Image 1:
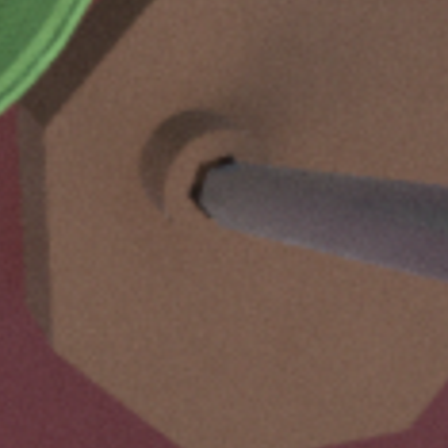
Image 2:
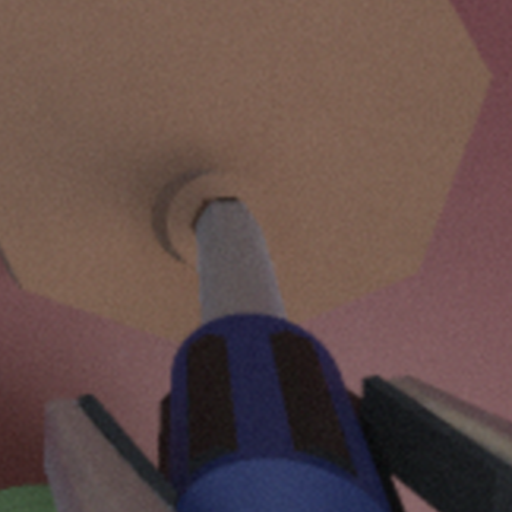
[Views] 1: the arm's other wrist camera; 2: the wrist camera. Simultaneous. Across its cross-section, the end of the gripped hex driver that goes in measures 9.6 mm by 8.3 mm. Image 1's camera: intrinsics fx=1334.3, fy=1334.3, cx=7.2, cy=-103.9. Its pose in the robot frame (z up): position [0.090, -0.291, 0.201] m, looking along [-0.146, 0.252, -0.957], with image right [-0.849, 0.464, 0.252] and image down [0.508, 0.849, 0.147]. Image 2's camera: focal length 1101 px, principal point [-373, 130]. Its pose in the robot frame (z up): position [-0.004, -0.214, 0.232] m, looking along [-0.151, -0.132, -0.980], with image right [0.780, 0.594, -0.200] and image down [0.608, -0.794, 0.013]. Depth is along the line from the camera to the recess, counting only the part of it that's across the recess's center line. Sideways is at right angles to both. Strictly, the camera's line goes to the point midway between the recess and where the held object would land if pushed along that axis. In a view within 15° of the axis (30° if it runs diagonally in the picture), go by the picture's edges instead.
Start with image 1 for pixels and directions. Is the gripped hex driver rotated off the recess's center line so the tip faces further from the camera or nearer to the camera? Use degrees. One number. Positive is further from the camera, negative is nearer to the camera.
12.6
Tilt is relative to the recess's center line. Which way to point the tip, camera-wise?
Toward the camera.
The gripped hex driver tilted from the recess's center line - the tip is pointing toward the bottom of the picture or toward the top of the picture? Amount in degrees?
down, 11.5°
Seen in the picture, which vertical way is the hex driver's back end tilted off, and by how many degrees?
Up, 11.5°
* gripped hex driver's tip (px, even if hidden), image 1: [228, 194]
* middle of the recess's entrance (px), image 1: [219, 187]
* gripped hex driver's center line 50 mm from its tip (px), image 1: [402, 225]
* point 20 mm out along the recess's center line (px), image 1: [280, 240]
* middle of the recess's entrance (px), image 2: [221, 223]
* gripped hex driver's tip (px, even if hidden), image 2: [227, 224]
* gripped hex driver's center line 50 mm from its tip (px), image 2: [242, 313]
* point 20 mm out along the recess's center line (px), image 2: [264, 236]
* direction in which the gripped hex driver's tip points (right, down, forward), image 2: [0.44, -0.15, 0.88]
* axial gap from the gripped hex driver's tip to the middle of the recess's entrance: 2.9 mm
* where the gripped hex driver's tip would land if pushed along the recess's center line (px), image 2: [221, 223]
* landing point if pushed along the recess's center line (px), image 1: [220, 187]
